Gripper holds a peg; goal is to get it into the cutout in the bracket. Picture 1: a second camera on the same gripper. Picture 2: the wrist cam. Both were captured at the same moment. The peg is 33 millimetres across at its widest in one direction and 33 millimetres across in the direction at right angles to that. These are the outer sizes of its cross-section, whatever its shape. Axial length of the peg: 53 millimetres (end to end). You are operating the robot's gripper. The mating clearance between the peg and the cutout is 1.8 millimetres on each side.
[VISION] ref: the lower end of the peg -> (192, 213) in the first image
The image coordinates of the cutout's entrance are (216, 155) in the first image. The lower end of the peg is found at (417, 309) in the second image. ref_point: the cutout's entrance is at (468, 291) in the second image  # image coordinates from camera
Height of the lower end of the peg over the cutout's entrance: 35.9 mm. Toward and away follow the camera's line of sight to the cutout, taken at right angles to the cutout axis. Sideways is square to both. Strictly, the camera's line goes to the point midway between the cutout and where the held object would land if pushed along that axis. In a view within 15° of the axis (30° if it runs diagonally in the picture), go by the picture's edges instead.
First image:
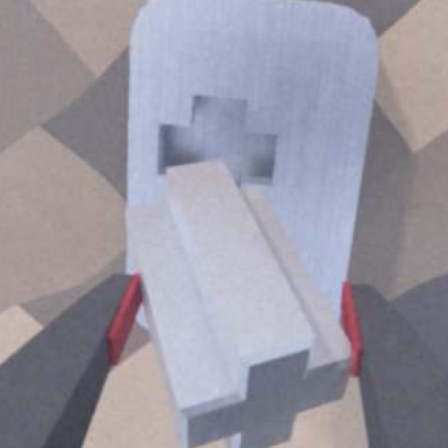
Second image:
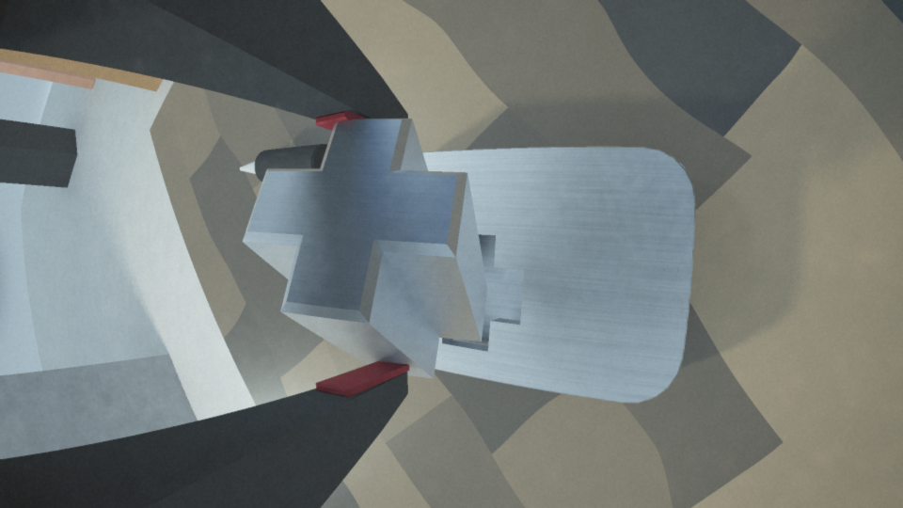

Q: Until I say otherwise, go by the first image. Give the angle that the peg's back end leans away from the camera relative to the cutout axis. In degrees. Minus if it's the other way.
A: +11
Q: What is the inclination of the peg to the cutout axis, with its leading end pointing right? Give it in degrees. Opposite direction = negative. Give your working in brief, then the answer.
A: Leading end at (192, 213)
50 mm back along its center line: (266, 394)
If it were straight, that would be at (145, 335)
The difference has a component of 140.0 px right
At about 5.83 px/mm, that's 140.0 / 5.83 = 24.0 mm
Its back end leans asin(24.0 / 50) = 29° that way, so its leading end points left
So: -29
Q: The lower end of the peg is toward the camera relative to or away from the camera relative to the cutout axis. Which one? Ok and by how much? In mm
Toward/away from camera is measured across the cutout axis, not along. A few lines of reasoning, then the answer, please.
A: The first image: leading end at (192, 213), cutout at (216, 155)
The second image: leading end at (417, 309), cutout at (468, 291)
Let g be the gap along the axis, d the offset away from the first image's camera, and s the offset to the right in the first image
s ≈ -0.4 mm
In the first image it looks 15.6 mm out along the axis: 0.31 g + 0.95 d = 15.6
In the second image it looks 12.9 mm out along the axis: 0.45 g - 0.77 d - 0.44 s = 12.9
Solving: g = 36.2 mm, d = 4.6 mm
So: away, 4.6 mm
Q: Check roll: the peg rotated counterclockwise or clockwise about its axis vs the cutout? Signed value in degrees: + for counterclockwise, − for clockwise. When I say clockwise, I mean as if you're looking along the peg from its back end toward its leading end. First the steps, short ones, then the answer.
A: Across its leading end, its midline runs from (131, 225) to (250, 202)
Matched to the cutout, that would run from (130, 221) to (250, 205)
So it's rolled about 4° counterclockwise
So: +4
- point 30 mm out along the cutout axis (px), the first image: (203, 189)
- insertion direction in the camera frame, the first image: [0.05, -0.29, 0.96]
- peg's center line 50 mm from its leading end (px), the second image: (351, 211)
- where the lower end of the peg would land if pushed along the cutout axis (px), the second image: (480, 298)
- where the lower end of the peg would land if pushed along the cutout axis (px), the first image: (210, 167)
